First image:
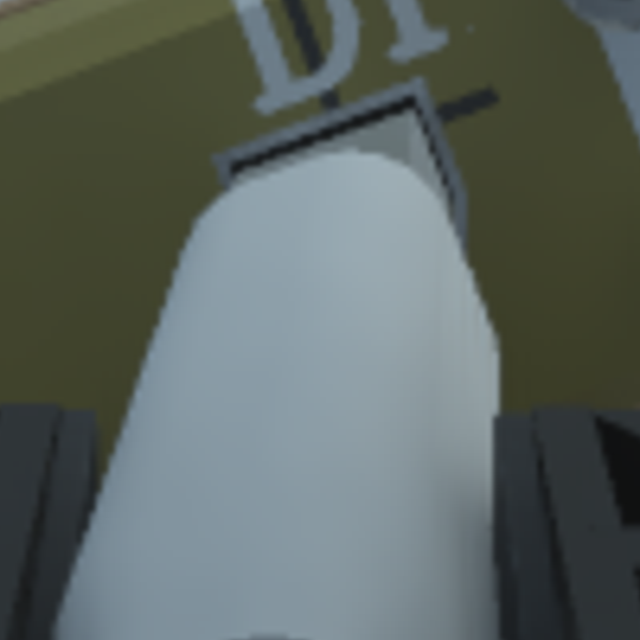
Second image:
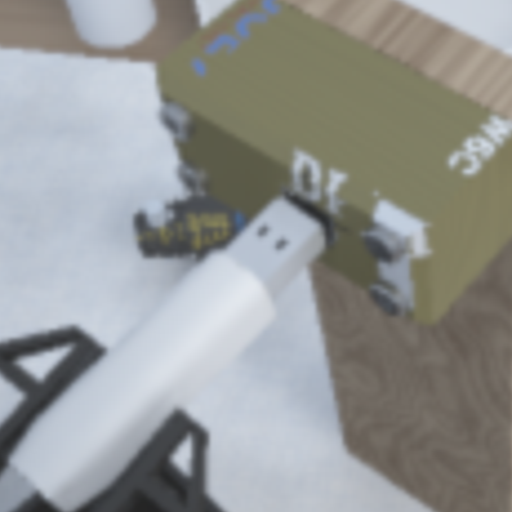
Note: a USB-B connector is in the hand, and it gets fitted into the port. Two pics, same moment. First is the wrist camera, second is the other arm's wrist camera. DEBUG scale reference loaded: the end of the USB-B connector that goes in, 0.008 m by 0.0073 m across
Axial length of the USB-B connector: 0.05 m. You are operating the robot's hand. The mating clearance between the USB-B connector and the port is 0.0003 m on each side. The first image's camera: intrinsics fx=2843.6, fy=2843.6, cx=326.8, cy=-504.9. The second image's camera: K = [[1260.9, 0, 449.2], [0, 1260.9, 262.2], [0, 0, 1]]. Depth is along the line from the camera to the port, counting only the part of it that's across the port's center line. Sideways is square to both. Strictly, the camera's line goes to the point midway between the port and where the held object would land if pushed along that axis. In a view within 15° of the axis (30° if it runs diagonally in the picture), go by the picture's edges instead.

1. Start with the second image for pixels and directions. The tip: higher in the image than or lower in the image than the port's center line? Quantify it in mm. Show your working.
Tip at (305,224), port at (309,219)
Gap along the axis ≈ 1.0 mm
Pushed straight in, it lands at (310,219)
Its miss has a component of 0.9 px down in the image
Scale that way ≈ 7.07 px/mm
Offset = 0.9 / 7.07 = 0.1 mm
Final answer: lower, 0.1 mm
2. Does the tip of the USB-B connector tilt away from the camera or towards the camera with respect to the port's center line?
towards
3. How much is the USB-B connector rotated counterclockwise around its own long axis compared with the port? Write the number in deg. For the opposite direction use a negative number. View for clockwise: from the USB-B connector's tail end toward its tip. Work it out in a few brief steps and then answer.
Across its tip, its midline runs from (285,210) to (326,238)
Matched to the port, that would run from (285,210) to (326,238)
So it's rolled about 0°
Final answer: 0
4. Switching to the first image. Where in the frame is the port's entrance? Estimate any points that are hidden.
(354,215)
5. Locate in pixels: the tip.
(356,220)
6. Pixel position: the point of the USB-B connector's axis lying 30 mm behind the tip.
(310,510)
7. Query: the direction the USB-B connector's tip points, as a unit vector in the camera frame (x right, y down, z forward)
[0.06, -0.05, 1.00]
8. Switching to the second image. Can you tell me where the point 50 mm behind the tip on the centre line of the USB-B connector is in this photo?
(38,486)
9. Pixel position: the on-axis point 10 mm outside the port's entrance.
(263,265)
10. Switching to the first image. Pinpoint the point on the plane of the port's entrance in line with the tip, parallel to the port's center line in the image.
(357,215)
